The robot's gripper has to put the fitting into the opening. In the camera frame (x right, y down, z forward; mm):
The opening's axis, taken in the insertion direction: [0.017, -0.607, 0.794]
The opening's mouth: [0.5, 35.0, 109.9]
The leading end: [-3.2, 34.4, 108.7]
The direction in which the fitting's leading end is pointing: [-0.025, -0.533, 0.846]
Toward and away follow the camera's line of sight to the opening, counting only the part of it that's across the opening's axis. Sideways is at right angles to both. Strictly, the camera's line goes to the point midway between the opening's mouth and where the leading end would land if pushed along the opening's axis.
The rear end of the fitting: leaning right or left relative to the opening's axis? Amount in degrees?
right, 2°
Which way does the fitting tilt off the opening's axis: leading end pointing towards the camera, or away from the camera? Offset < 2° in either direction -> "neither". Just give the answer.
away
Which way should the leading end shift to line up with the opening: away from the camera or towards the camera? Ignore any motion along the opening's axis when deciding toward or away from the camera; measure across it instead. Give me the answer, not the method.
away
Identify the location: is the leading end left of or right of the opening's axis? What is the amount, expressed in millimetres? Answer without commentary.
left, 3.7 mm
